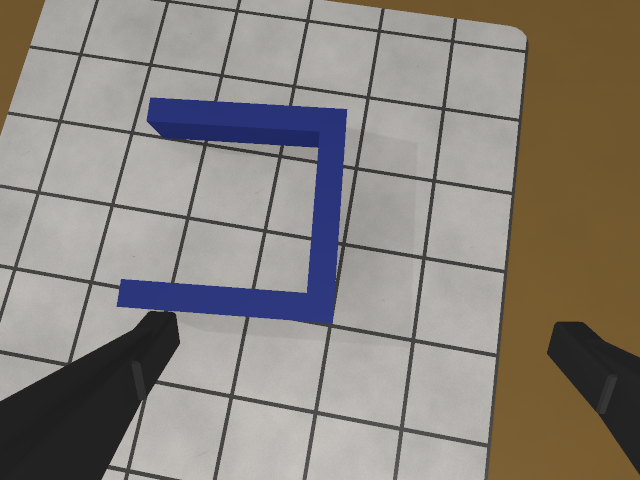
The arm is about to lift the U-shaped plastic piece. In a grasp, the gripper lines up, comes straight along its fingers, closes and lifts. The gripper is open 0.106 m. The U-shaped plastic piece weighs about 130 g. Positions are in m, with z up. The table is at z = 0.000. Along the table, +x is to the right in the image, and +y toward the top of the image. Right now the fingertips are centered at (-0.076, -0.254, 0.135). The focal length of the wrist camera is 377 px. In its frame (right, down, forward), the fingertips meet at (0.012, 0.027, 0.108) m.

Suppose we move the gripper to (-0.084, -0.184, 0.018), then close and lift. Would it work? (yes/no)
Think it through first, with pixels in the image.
Open fingertips: (246, 200) and (416, 203)
Their height above the table: 0.018 m
Way in: clear.
The fingers overlap it by 0.010 m from their tips.
Width at the pads: 0.016 m
Once gripped, the pads press on it head-on.
Weight: about 130 g
Center of mass: (265, 210)
The pads can hold that.
Answer: yes

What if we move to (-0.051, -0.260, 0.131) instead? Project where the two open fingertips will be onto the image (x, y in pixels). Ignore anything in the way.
(267, 346) and (632, 356)

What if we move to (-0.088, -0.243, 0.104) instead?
(182, 292) and (464, 299)

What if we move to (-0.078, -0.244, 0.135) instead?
(174, 292) and (538, 301)

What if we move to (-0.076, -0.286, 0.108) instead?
(203, 415) and (512, 424)

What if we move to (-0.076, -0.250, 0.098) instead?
(217, 309) and (492, 316)

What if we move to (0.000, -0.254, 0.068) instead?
(398, 318) and (632, 324)
